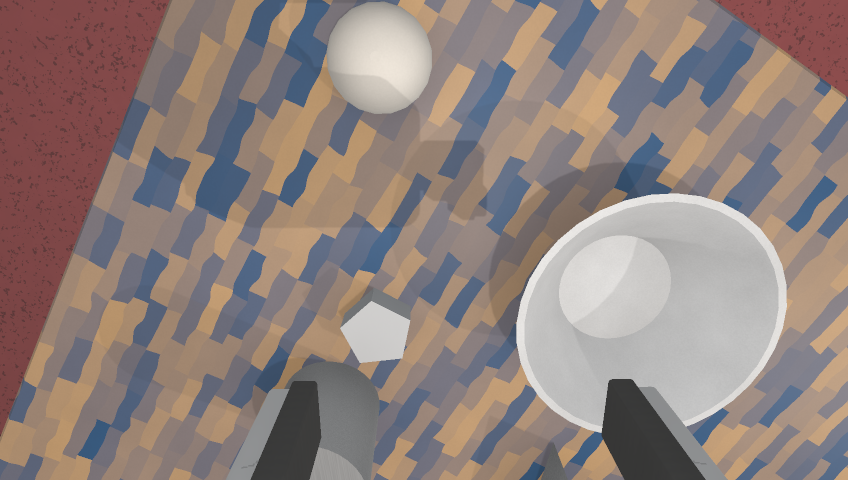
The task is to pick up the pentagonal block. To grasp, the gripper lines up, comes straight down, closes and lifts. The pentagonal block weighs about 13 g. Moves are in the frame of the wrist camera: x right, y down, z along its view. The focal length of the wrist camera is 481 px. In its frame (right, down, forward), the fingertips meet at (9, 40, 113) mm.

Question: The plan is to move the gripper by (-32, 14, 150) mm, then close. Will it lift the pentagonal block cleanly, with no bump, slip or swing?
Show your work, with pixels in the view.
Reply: Open fingertips: (321, 337) and (443, 337)
Their height above the table: 2 mm
Way in: clear.
The fingers overlap it by 14 mm from their tips.
Width at the pads: 30 mm
Once gripped, the pads press on it about 20° from head-on.
Weight: about 13 g
Center of mass: (378, 326), 11 mm horizontally from the middle of where it's gripped
The pads can hold that.
Answer: Yes

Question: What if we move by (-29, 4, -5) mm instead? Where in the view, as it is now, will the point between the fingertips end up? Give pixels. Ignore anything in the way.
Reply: (333, 436)

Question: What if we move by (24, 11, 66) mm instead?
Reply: (512, 376)

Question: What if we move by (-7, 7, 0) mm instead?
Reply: (433, 439)
